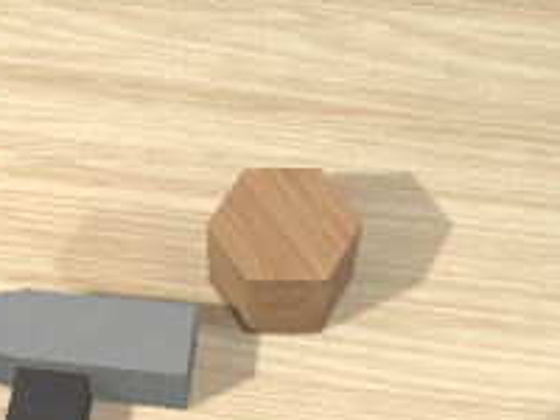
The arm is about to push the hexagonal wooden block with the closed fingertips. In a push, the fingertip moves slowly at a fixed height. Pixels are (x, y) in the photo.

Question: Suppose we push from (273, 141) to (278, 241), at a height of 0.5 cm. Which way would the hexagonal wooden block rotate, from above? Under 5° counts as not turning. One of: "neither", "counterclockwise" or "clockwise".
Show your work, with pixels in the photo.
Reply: In the photo, it goes mostly down.
The center of mass is at (282, 252). Projected to the push's height, it's at (281, 272).
The push's line passes through the center of mass.
Pushing down, through the center of mass, slides it with almost no turn.
Answer: neither
